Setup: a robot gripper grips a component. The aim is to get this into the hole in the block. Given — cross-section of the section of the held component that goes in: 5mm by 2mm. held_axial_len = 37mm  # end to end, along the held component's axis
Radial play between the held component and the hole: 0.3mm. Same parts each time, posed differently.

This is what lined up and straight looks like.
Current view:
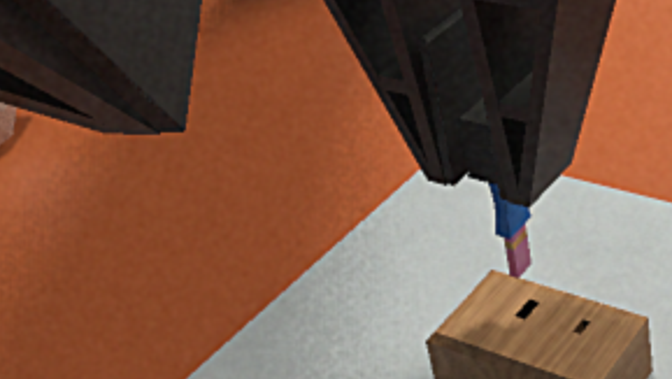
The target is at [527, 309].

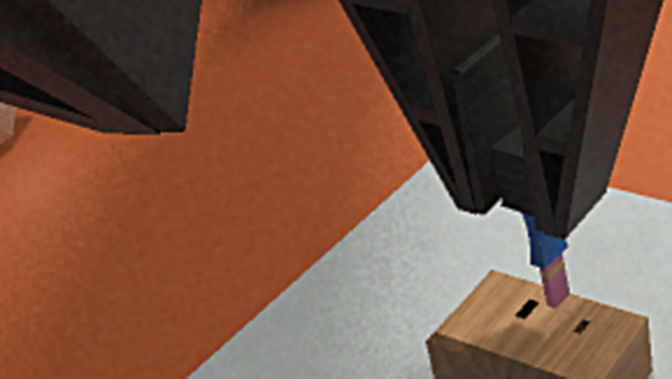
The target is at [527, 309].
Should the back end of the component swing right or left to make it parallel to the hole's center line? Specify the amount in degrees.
right, 3°
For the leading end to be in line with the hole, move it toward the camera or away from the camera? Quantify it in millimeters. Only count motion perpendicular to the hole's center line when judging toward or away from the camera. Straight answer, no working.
away, 5.1 mm
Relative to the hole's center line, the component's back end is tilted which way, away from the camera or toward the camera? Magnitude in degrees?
away, 2°
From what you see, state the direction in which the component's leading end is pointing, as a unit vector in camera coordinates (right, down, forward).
[0.15, 0.86, 0.49]
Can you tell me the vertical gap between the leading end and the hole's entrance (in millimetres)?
5.3 mm

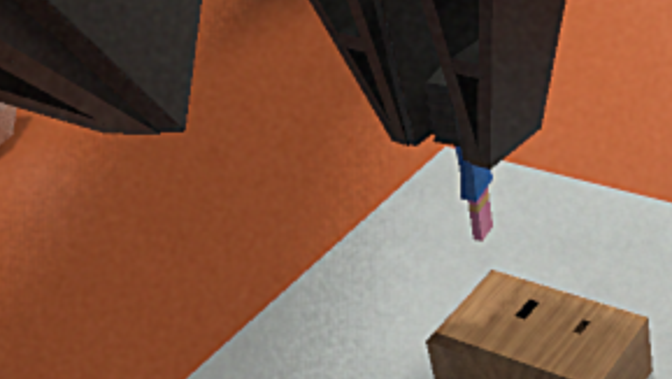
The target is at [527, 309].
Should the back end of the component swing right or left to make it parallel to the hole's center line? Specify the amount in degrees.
left, 2°
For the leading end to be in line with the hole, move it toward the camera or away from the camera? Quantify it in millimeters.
toward, 4.5 mm
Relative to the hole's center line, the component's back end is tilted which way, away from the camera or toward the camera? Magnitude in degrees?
toward, 2°
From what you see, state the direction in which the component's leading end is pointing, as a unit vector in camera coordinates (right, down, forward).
[0.06, 0.84, 0.54]
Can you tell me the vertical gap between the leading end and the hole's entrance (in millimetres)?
17.4 mm

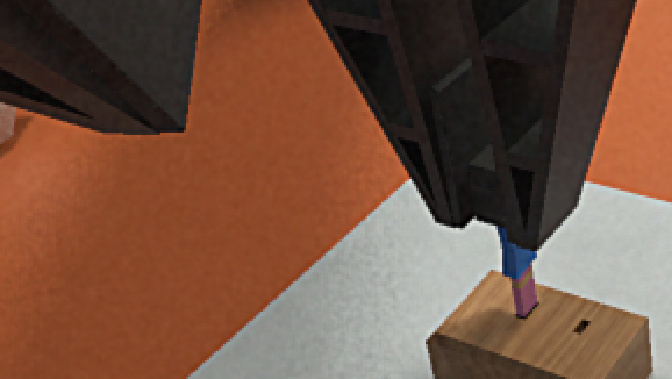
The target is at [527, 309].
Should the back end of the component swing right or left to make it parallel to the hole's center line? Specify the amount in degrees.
0°
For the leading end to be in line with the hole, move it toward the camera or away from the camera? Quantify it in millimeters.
0.0 mm
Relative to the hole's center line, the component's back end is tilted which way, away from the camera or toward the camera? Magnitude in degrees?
0°
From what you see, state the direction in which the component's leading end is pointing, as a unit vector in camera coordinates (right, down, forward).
[0.10, 0.85, 0.51]
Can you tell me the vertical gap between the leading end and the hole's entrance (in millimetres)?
0.2 mm

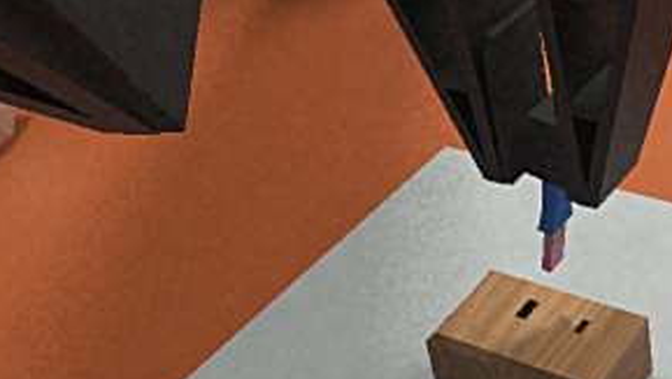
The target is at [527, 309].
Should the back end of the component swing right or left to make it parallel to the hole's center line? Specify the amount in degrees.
left, 9°
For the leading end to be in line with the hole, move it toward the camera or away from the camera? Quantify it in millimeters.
away, 1.4 mm
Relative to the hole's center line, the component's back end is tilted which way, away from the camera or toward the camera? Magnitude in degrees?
toward, 5°
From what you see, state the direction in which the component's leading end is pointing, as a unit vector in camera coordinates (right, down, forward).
[-0.06, 0.81, 0.58]
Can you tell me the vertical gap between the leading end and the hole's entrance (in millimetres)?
11.5 mm
